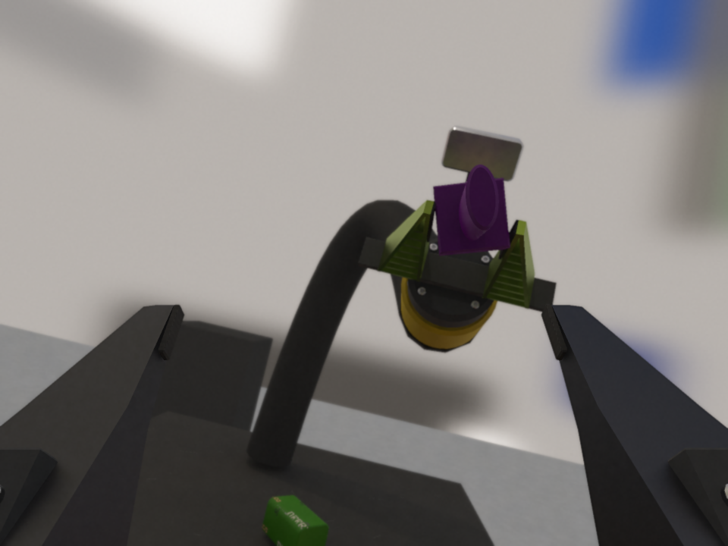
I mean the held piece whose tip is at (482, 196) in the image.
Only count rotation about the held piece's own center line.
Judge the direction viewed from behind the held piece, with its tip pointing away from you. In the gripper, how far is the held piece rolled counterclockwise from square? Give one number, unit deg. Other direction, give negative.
-19
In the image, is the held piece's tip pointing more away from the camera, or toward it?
toward
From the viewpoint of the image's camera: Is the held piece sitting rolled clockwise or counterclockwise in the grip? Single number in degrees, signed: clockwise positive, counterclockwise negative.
-19
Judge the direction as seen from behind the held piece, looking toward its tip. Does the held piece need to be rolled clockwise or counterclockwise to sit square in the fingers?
counterclockwise
